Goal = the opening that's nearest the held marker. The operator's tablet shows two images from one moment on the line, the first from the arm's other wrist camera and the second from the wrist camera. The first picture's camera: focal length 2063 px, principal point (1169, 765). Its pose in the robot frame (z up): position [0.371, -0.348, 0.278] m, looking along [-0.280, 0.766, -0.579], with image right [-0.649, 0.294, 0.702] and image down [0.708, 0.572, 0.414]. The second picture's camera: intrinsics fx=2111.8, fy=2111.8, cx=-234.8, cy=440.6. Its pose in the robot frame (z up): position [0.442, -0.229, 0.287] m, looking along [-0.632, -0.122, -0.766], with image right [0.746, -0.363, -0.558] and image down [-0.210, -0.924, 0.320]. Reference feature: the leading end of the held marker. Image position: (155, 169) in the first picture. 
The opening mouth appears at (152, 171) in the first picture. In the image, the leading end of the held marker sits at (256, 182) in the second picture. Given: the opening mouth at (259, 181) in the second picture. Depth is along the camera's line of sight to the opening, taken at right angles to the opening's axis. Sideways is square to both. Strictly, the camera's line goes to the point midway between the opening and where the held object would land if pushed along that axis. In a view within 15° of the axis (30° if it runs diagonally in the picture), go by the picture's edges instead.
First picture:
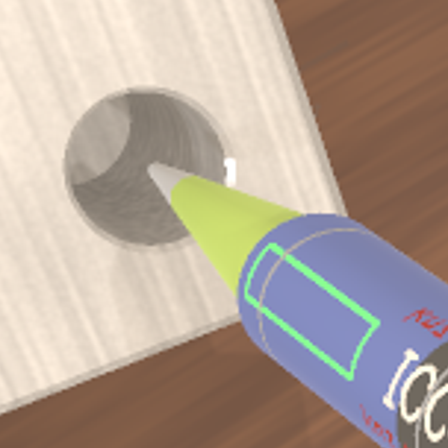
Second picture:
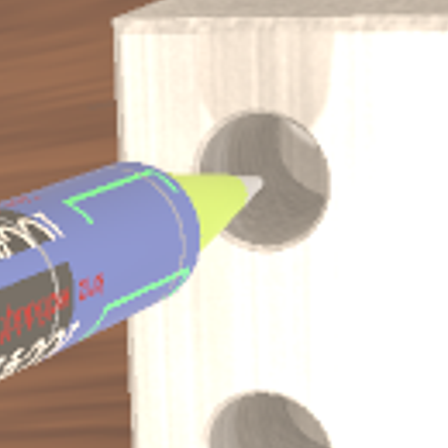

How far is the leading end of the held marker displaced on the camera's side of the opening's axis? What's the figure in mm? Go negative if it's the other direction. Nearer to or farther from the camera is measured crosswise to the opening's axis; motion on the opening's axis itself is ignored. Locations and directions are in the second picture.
0
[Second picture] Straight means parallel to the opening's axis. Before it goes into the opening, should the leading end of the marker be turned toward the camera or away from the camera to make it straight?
toward
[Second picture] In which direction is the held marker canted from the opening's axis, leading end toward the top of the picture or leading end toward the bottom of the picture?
Down
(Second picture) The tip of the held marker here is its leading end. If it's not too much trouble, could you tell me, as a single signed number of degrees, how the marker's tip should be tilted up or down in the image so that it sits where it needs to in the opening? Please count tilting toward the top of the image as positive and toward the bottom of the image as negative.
+3°
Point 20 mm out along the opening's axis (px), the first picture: (238, 222)
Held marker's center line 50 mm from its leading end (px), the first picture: (395, 350)
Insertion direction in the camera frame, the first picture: [-0.70, -0.41, 0.58]
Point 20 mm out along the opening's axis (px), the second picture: (190, 223)
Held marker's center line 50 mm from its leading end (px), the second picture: (69, 260)
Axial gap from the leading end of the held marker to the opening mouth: 0 mm
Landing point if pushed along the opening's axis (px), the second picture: (257, 182)
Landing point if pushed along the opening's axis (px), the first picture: (154, 169)
